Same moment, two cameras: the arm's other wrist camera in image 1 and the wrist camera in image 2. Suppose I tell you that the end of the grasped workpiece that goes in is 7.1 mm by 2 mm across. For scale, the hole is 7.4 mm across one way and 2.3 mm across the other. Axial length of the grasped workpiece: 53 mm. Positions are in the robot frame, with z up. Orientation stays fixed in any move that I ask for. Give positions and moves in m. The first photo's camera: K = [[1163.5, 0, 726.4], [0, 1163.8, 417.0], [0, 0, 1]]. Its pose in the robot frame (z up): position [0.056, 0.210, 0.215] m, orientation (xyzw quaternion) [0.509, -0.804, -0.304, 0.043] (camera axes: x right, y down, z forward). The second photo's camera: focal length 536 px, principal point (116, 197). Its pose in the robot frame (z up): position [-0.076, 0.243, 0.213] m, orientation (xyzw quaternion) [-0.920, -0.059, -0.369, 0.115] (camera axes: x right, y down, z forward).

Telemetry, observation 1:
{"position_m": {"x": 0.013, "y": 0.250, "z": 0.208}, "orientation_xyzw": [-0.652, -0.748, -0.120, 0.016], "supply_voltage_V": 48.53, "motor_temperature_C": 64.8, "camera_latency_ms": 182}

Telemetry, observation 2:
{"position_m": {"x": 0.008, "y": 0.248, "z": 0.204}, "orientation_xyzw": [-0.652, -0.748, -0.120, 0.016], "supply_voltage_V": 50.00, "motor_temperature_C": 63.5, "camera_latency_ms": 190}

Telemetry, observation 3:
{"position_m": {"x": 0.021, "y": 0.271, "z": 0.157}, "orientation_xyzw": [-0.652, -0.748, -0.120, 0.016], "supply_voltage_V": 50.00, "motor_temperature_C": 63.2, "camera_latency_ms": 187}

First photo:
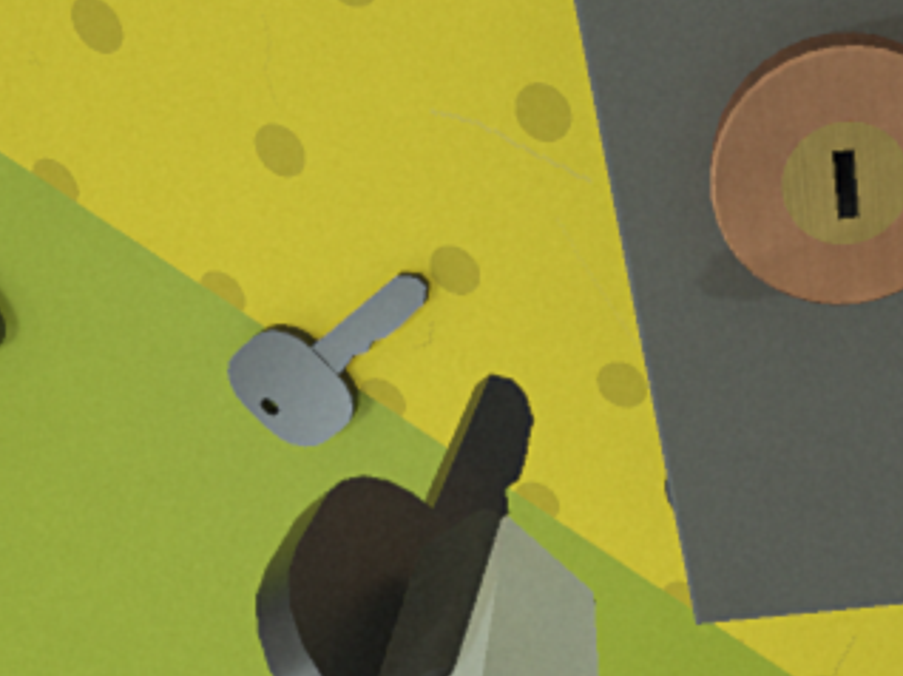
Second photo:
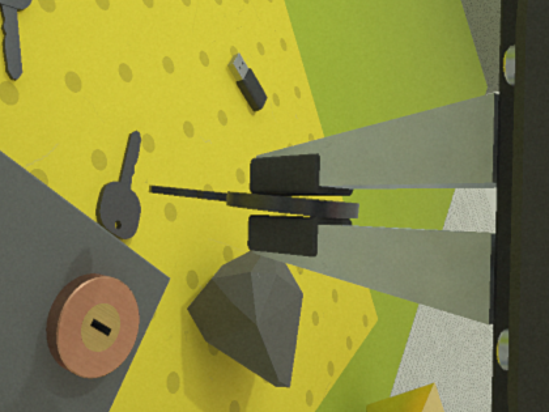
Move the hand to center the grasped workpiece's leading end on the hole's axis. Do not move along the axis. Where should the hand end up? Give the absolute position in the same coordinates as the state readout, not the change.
{"x": 0.021, "y": 0.233, "z": 0.149}

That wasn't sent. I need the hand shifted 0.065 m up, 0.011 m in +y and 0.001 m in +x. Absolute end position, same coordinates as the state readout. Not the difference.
{"x": 0.022, "y": 0.282, "z": 0.222}
